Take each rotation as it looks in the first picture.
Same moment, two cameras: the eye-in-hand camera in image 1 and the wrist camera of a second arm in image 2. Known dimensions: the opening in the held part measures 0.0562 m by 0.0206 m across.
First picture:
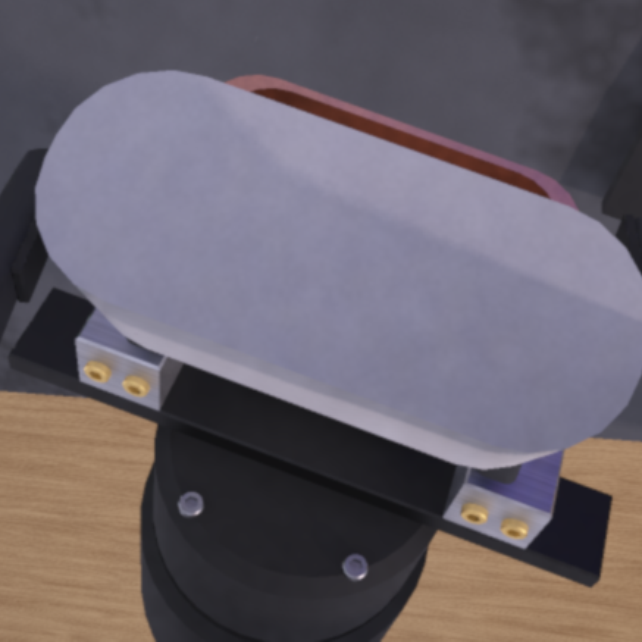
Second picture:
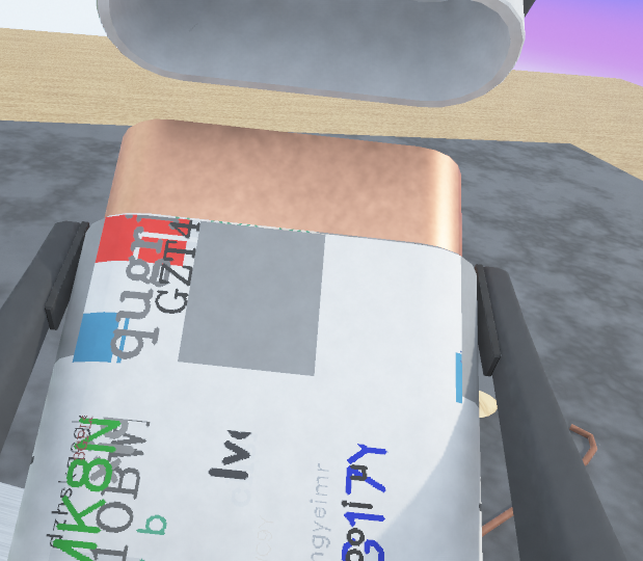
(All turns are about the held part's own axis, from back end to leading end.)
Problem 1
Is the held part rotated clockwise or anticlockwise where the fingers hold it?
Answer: Clockwise
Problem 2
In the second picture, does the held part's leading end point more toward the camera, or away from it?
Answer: Toward
